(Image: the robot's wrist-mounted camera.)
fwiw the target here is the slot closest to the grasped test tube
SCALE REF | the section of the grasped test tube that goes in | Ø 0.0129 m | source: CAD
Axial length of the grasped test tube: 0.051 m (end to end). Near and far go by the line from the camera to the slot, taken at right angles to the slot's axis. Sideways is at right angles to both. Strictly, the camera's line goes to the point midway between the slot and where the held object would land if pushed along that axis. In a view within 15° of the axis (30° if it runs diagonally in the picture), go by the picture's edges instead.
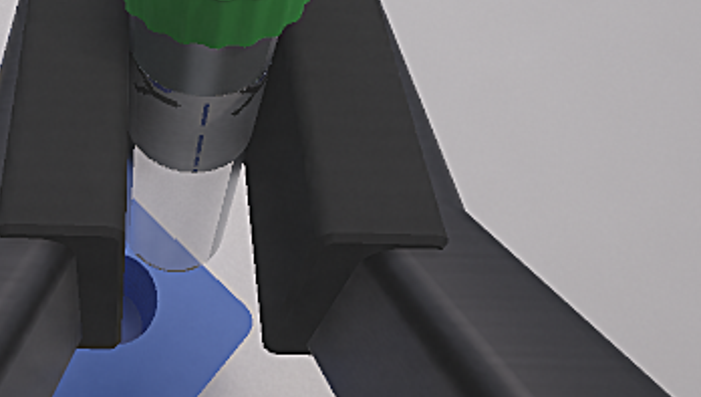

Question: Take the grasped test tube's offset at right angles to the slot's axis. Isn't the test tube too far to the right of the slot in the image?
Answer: Yes
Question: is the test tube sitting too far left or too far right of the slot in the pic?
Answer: too far right
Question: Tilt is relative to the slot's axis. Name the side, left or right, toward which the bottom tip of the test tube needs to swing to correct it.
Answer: left
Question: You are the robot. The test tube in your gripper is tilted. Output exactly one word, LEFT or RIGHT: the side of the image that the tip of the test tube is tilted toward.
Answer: RIGHT
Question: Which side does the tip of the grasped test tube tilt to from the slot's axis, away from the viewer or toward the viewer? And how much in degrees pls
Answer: Toward, 4°
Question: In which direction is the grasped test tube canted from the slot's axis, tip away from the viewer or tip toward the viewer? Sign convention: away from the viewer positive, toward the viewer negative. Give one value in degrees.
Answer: -4
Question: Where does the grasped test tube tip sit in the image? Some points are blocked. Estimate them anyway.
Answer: (172, 226)
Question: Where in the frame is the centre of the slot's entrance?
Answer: (112, 297)
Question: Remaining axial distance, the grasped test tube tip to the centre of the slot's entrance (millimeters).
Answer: 38.9 mm
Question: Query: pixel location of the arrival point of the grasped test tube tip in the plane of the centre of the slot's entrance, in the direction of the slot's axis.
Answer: (138, 305)
